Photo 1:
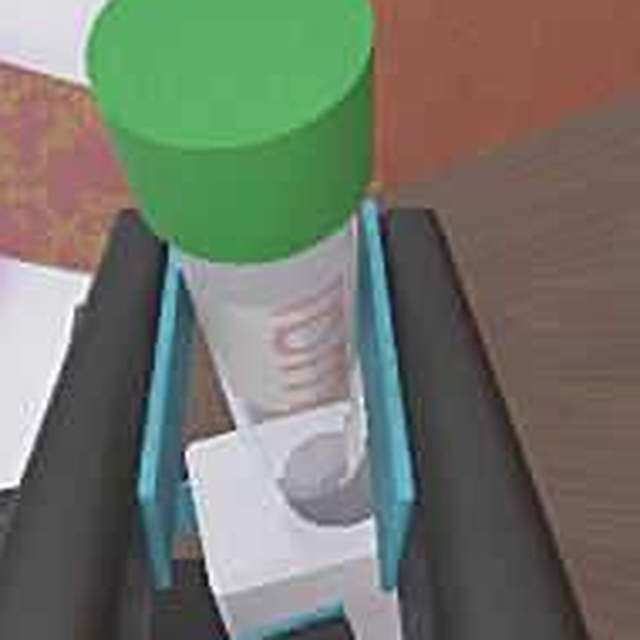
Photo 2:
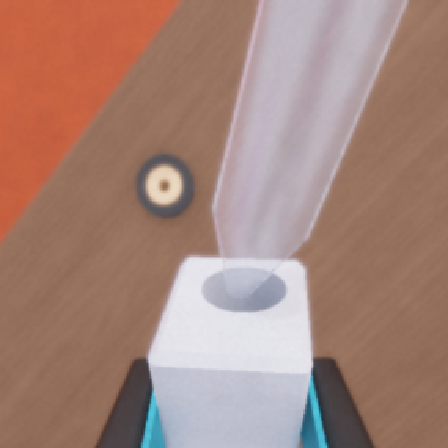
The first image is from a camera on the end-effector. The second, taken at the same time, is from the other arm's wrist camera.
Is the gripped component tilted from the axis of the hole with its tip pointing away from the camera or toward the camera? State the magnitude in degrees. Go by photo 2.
away, 3°

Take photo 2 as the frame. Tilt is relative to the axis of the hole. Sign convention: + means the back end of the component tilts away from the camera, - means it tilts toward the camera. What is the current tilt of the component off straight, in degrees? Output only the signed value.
-3

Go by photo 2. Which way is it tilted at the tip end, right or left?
left

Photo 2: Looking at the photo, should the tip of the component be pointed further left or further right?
It should be pointed further right.

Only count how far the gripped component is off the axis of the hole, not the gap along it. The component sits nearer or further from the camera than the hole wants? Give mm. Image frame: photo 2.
Nearer, 3.7 mm.

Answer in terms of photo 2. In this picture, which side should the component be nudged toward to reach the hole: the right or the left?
It should be nudged toward the right.

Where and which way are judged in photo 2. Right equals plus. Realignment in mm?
1.2 mm
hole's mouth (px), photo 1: (336, 477)
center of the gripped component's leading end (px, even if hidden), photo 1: (311, 473)
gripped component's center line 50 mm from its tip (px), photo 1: (283, 328)
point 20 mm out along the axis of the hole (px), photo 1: (323, 399)
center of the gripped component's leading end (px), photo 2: (237, 292)
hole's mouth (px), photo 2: (243, 288)
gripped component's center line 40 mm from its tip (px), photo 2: (318, 44)
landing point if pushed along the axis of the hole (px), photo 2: (237, 298)
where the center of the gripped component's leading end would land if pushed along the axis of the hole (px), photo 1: (312, 478)
